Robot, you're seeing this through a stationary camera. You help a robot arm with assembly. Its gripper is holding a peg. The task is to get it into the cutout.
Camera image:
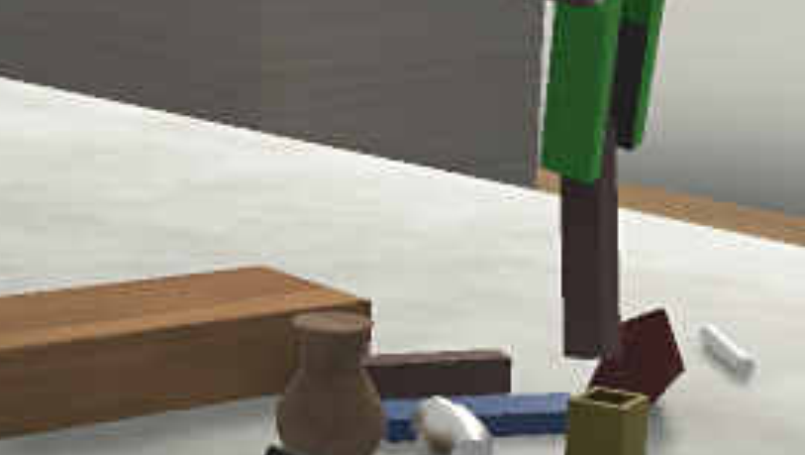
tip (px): (592,357)
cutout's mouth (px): (608,397)
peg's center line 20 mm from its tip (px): (590,271)
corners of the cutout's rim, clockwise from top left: (578,398), (598,389), (639,396), (620,406)
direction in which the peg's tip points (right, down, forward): [0.03, 1.00, -0.04]
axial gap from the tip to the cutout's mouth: 0.9 cm
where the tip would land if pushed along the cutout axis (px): (590,395)
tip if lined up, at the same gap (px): (611,359)
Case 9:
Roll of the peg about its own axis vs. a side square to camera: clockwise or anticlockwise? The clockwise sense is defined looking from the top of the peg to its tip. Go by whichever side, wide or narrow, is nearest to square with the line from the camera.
clockwise
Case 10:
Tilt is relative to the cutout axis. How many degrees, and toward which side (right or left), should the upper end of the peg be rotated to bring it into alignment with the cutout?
5° to the right
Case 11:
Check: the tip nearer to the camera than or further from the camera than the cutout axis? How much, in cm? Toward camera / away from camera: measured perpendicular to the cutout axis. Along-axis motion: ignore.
Hard to tell from this view: somewhere between 0.7 cm nearer and 0.5 cm further. A closer look or another angle would help.
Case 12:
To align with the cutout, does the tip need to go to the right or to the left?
right
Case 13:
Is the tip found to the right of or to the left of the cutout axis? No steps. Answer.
left
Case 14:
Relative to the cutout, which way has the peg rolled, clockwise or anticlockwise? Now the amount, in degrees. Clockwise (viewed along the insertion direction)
Can't tell exactly from this view: probably between 11° clockwise and 21° anticlockwise. A closer look or another angle would help.
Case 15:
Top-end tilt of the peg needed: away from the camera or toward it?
The top end needs tilting 19° toward the camera.
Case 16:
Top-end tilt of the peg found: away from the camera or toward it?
The top end is tilted 19° away from the camera.
